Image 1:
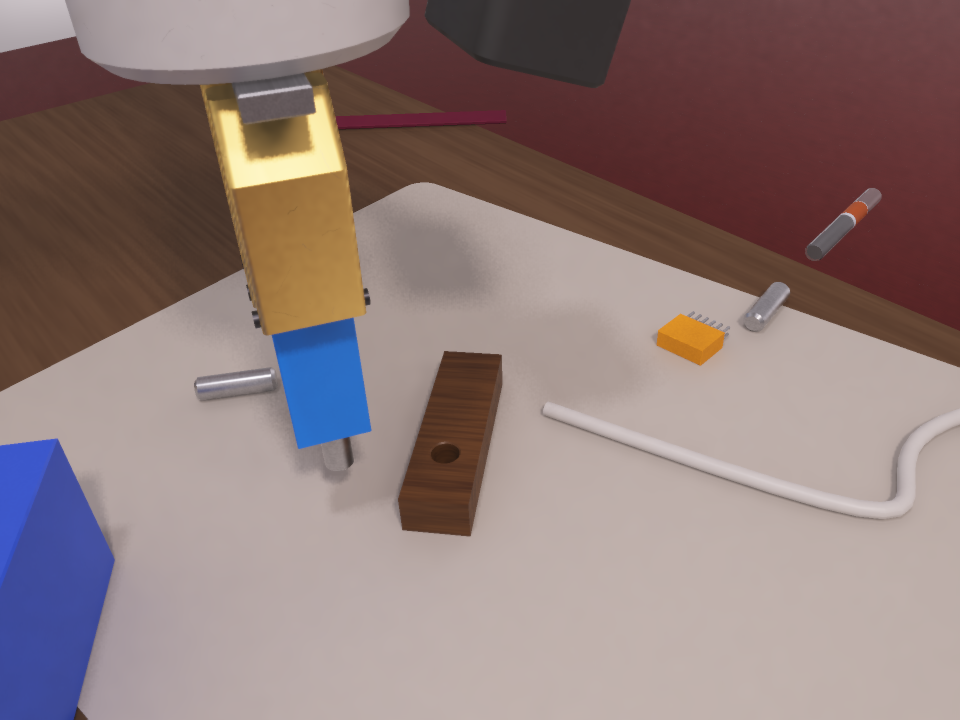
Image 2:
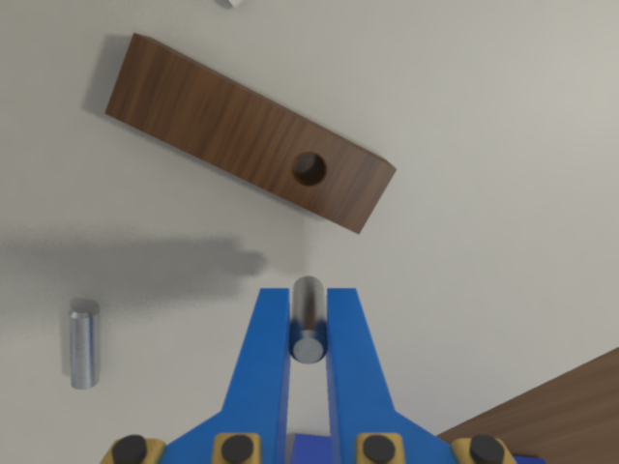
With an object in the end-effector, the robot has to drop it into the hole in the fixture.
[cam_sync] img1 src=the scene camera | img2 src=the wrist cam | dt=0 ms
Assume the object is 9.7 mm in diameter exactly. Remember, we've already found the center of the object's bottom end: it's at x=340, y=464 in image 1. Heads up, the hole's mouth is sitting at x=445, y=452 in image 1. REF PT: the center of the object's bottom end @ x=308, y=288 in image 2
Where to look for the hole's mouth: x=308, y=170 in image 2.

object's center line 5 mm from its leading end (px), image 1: x=337, y=452
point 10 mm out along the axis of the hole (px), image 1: x=443, y=430
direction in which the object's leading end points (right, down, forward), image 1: [0.05, 0.82, 0.57]
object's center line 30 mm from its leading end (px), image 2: x=308, y=345
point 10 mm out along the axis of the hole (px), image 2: x=310, y=177
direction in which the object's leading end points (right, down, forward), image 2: [0.00, -0.33, 0.95]
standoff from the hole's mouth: 6.3 mm
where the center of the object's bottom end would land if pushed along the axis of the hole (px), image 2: x=307, y=279
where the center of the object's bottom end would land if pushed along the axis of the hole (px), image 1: x=342, y=477
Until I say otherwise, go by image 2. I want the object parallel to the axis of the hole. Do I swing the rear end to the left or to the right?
right
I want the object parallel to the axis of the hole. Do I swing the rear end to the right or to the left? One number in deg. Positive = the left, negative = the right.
-3
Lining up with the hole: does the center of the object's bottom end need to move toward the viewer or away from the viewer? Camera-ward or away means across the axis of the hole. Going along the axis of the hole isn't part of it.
toward
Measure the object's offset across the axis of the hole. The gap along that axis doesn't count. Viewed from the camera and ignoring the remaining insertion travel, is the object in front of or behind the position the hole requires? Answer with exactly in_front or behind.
behind
